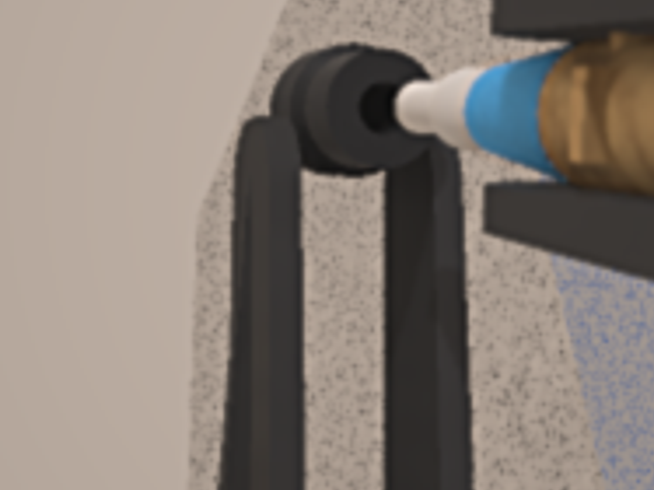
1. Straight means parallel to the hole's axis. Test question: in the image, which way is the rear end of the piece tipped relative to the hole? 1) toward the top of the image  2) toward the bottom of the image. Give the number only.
2
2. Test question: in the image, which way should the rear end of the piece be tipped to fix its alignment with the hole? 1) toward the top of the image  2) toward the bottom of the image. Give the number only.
1
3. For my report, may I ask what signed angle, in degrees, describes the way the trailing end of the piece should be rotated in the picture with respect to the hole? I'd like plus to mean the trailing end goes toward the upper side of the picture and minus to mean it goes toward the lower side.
+3°
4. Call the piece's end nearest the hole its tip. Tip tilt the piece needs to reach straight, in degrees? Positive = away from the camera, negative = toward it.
+2°
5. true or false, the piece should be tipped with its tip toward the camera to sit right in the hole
false
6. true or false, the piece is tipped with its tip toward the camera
true
